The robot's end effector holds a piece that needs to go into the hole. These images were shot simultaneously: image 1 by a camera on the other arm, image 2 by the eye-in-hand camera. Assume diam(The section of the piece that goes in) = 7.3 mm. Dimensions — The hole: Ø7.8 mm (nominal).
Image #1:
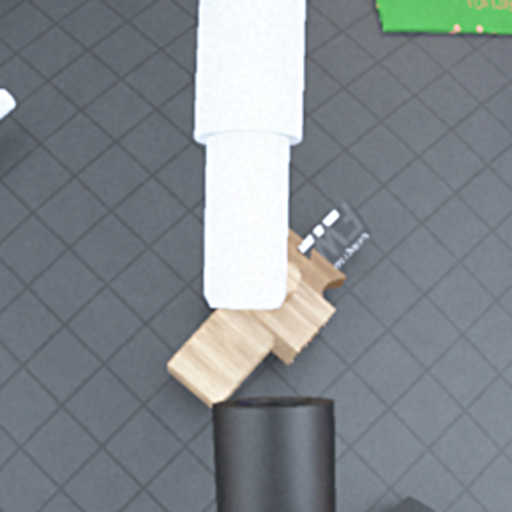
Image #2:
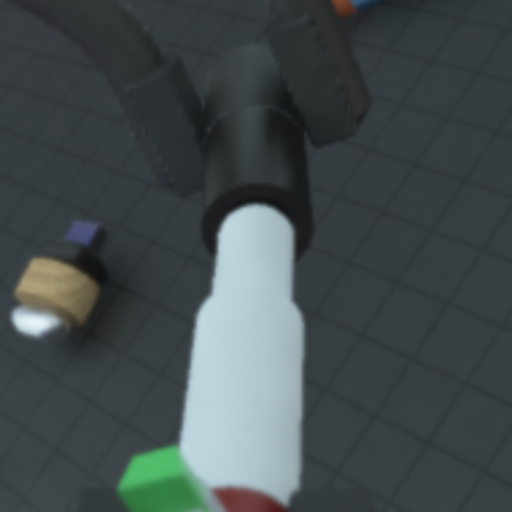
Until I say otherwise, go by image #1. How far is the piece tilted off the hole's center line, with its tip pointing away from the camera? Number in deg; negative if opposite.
+3.4
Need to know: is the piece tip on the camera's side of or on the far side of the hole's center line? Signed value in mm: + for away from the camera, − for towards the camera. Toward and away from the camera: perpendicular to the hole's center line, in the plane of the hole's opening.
-6.2
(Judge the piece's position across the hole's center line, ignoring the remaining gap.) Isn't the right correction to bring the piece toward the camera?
No
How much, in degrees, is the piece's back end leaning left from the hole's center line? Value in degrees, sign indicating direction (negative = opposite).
-2.4
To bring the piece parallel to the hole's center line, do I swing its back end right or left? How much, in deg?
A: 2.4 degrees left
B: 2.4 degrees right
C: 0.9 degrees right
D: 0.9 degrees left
A
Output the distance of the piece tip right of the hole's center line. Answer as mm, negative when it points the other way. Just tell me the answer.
-2.5
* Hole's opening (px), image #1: [273, 401]
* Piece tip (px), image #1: [244, 306]
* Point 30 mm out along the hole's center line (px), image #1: [266, 110]
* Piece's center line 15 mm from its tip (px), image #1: [247, 146]
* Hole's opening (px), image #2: [257, 229]
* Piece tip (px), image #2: [257, 231]
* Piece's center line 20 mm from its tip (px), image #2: [247, 357]
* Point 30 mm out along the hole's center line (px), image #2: [263, 421]
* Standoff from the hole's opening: 9.5 mm
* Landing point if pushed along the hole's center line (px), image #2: [255, 179]
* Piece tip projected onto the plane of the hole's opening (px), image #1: [247, 409]
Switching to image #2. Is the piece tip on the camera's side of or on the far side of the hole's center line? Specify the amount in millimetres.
6.6 mm to the camera's side
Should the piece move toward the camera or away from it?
away
